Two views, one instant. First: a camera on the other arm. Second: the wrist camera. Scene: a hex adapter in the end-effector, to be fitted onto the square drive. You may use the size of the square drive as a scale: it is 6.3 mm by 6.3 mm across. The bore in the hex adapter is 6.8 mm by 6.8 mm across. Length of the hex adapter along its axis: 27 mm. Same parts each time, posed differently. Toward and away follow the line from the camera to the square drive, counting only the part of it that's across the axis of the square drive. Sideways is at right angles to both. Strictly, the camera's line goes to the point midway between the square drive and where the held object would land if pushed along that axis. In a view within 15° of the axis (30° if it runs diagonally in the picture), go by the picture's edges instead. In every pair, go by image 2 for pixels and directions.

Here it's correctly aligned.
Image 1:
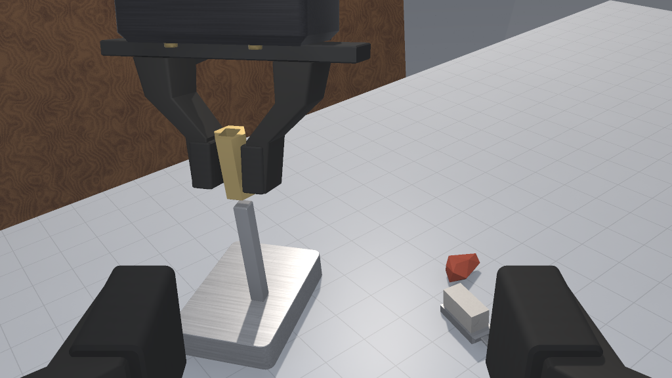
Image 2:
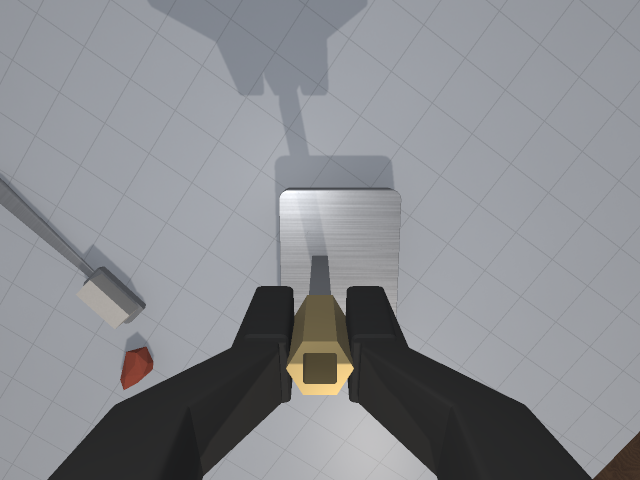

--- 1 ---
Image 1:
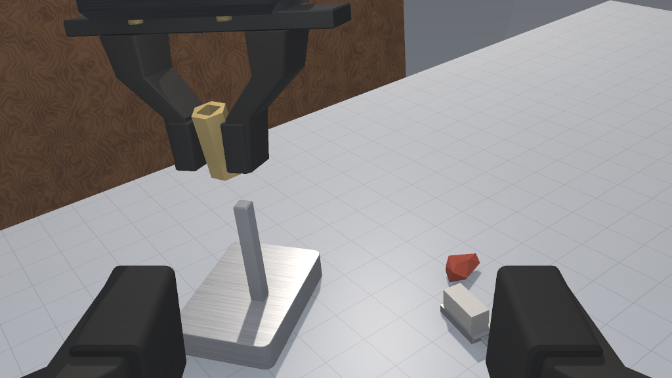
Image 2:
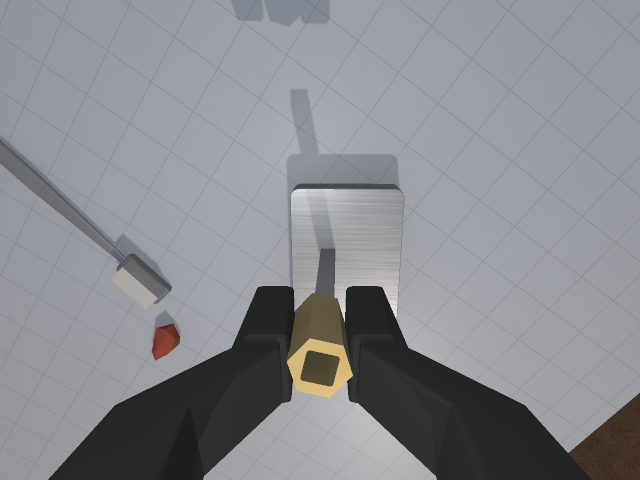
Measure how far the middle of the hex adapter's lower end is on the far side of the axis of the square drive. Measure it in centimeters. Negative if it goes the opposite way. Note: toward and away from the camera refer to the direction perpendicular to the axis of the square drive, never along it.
-0.8
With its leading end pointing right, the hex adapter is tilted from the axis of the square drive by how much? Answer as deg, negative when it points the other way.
-2.1
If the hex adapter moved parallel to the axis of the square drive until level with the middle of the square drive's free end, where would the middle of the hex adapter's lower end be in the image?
[322, 285]
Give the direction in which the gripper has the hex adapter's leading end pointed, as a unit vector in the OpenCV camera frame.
[0.00, -0.20, 0.98]

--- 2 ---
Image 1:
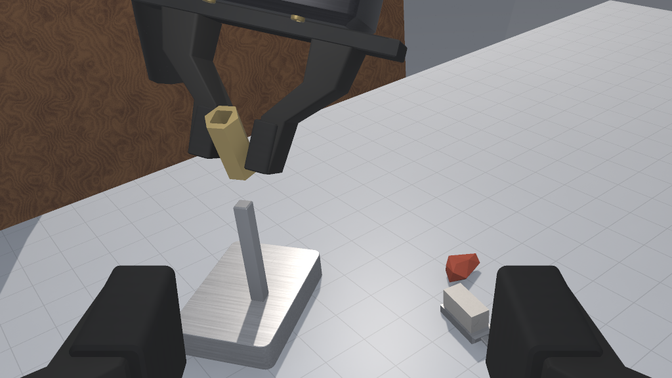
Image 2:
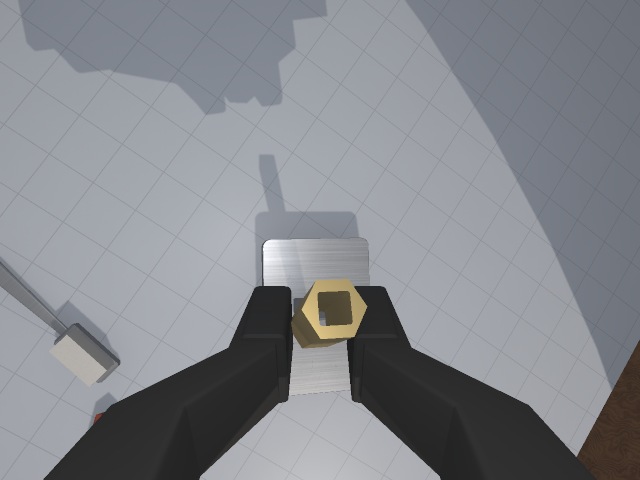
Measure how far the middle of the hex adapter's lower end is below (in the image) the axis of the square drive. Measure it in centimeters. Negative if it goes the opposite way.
-0.5
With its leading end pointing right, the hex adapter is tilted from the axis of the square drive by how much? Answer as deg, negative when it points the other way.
0.0
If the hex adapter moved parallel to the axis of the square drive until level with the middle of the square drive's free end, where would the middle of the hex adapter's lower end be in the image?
[302, 312]
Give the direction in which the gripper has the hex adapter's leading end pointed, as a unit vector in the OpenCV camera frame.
[-0.17, 0.32, 0.93]

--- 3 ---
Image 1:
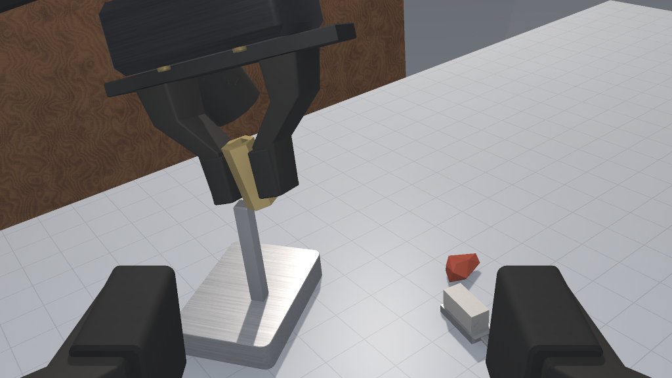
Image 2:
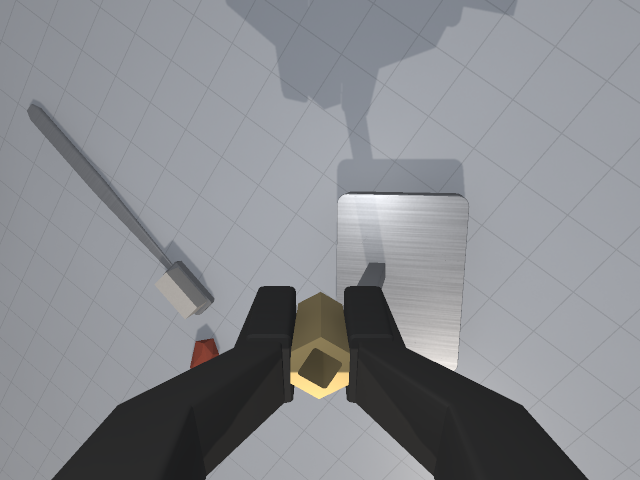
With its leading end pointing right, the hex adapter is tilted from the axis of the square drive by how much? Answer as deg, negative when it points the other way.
-13.0
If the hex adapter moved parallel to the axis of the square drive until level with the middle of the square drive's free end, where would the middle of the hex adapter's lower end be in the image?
[321, 312]
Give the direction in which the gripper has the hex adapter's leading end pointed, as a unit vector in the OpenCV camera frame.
[0.00, -0.20, 0.98]

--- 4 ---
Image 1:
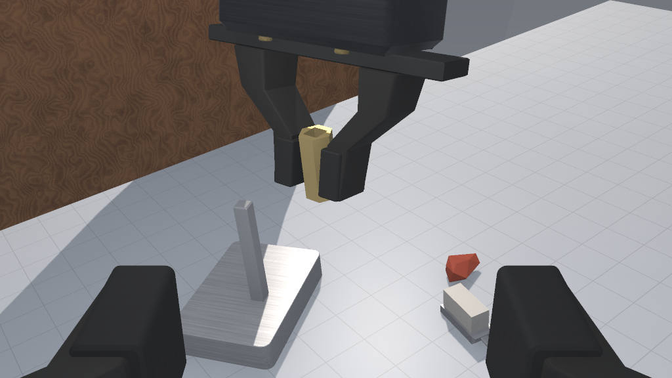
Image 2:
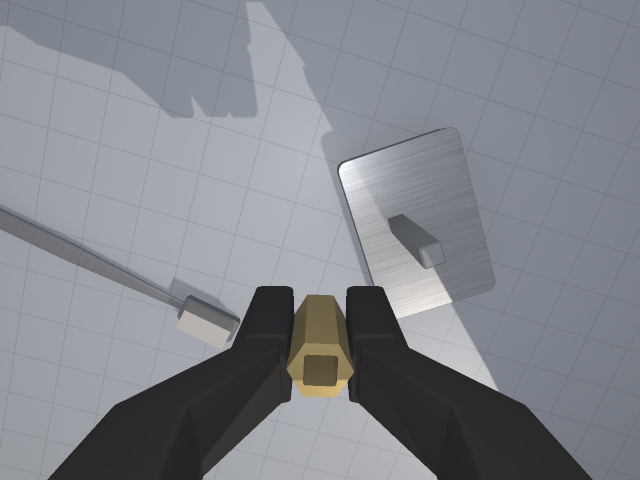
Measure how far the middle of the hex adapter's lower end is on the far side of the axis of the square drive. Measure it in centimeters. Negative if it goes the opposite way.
+0.1
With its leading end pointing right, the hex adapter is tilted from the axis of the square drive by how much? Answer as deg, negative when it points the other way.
0.0
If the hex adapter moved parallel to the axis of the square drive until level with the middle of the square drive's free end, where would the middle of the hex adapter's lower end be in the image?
[319, 307]
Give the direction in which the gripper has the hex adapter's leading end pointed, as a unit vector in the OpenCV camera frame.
[-0.01, -0.22, 0.98]

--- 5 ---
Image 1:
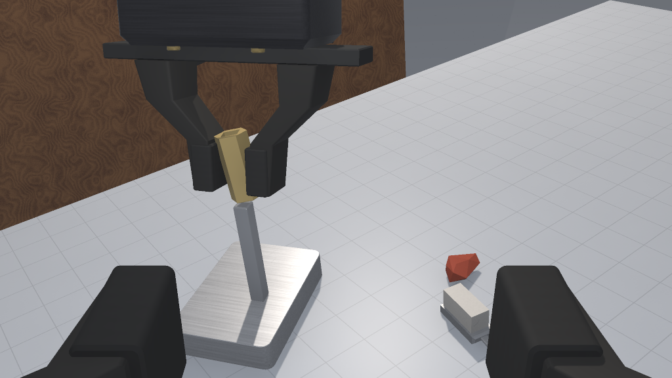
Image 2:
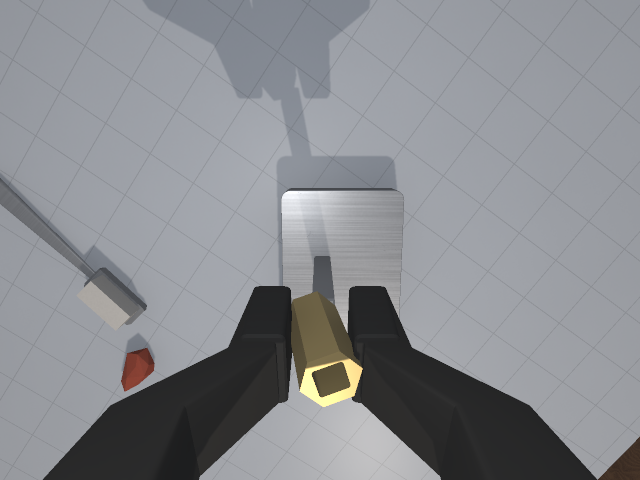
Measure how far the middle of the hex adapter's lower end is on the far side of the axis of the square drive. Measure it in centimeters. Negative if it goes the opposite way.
-0.1
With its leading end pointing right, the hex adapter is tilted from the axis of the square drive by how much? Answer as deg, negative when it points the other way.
-9.8
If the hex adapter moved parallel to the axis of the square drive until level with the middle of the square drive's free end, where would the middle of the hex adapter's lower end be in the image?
[311, 307]
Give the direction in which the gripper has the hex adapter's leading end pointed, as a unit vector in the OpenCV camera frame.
[-0.17, -0.32, 0.93]
